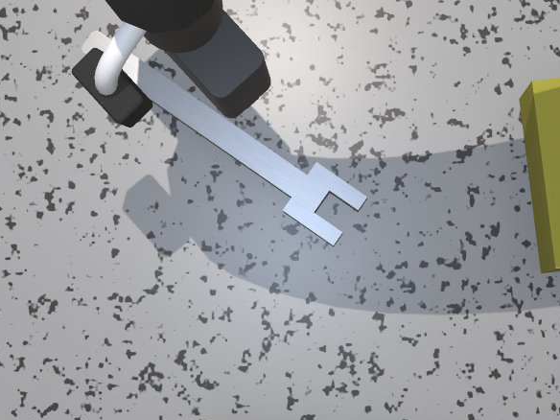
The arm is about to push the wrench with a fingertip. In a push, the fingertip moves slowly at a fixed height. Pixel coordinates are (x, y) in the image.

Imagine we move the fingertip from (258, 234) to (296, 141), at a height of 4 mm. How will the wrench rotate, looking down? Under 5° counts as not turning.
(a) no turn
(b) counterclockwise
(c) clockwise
b
